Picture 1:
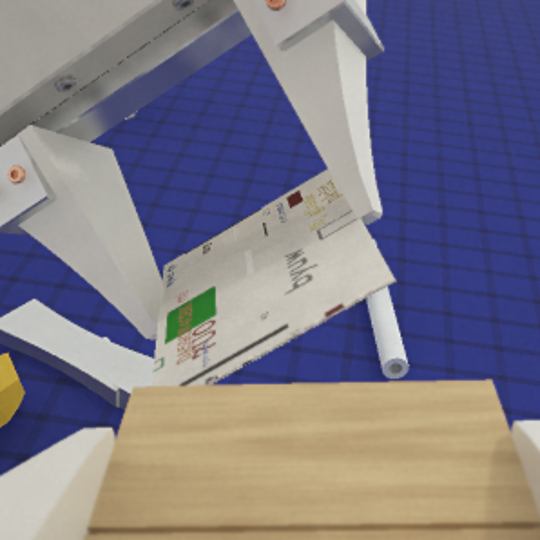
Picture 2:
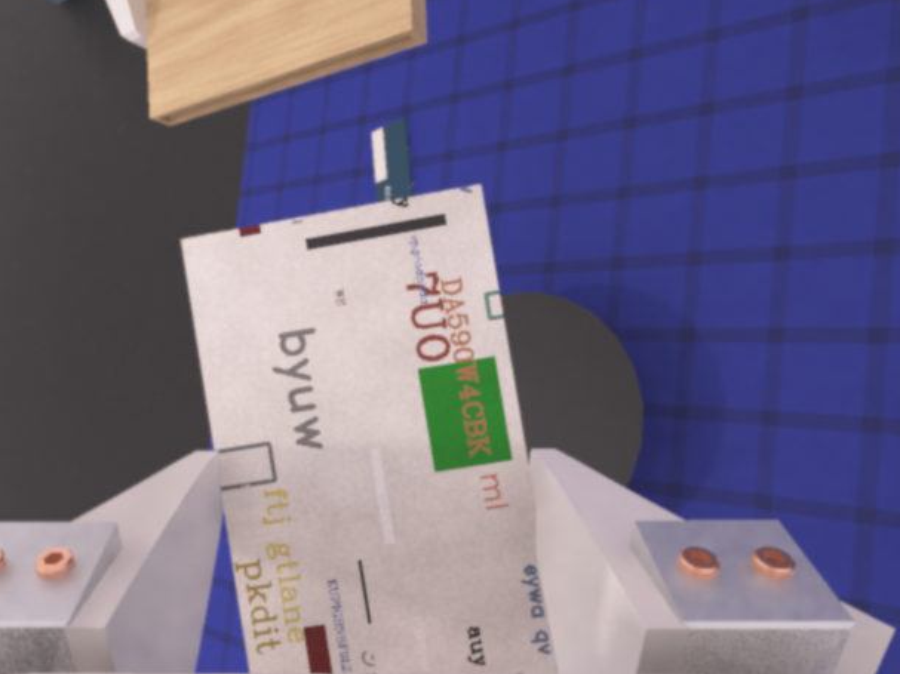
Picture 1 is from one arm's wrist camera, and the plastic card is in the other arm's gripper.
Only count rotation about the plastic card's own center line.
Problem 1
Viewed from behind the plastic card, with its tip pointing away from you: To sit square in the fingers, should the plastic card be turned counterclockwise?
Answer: No
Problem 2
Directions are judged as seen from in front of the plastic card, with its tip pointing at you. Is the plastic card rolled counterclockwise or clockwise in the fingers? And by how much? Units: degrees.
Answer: Clockwise, 3°
